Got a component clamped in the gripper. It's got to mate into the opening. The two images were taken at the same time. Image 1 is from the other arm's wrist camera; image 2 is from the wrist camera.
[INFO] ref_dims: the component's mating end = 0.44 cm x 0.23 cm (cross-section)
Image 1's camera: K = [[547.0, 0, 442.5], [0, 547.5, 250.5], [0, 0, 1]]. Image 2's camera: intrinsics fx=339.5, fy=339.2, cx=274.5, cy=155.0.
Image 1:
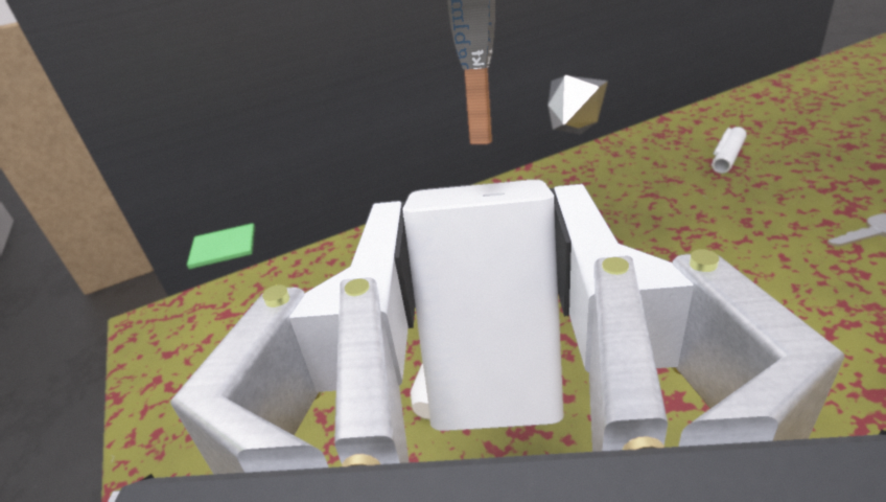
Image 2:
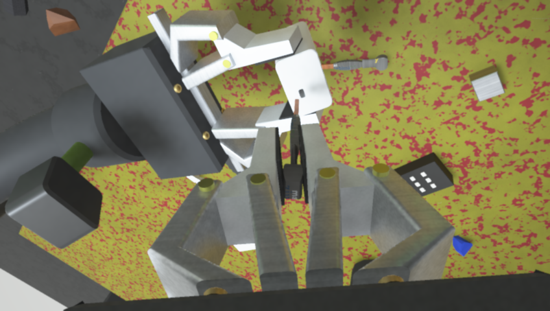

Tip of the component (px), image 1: (480, 142)
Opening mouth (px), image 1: (493, 194)
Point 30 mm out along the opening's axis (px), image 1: (482, 54)
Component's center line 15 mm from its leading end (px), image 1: (476, 69)
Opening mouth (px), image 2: (301, 93)
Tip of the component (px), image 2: (296, 102)
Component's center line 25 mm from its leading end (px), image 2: (295, 130)
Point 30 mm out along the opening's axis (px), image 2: (307, 121)
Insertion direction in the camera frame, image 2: [-0.01, -0.57, 0.82]
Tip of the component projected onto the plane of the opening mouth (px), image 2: (295, 92)
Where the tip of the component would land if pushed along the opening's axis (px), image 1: (485, 198)
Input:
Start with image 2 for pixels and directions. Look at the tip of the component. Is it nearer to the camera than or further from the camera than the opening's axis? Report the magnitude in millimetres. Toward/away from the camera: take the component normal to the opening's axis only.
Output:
1.4 mm nearer
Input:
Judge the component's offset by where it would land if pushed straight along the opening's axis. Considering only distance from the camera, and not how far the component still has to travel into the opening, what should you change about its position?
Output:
Move it farther from the camera
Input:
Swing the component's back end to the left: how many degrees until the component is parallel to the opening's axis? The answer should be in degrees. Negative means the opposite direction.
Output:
-5
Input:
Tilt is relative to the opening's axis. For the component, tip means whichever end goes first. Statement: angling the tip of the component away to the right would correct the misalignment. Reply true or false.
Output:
false
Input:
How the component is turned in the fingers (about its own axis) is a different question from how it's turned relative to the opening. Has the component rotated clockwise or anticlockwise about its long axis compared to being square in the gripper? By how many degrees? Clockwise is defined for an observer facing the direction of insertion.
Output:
Unclear from this view: probably between 14 deg clockwise and 14 deg anticlockwise. I'd look again from closer, or from another side.
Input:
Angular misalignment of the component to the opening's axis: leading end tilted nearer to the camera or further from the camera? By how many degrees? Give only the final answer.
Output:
2 deg nearer
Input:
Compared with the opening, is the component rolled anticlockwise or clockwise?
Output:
Clockwise
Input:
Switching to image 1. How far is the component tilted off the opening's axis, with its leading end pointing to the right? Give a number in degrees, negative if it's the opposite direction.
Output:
-1
